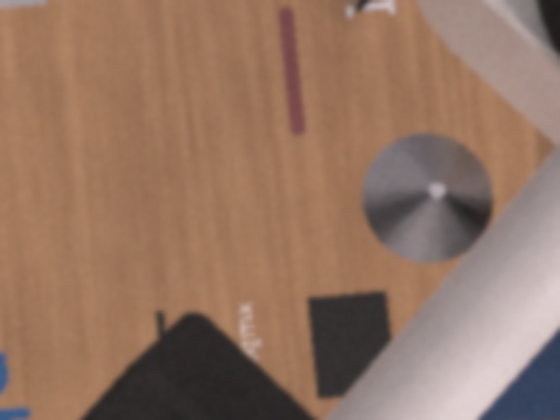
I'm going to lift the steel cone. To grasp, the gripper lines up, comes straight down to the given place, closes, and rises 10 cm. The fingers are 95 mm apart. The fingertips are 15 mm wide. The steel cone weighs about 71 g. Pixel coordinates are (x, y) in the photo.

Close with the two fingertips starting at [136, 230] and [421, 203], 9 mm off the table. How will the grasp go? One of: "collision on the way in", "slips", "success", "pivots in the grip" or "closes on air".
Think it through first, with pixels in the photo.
Way in: a finger hits the steel cone at [429, 191].
Answer: collision on the way in
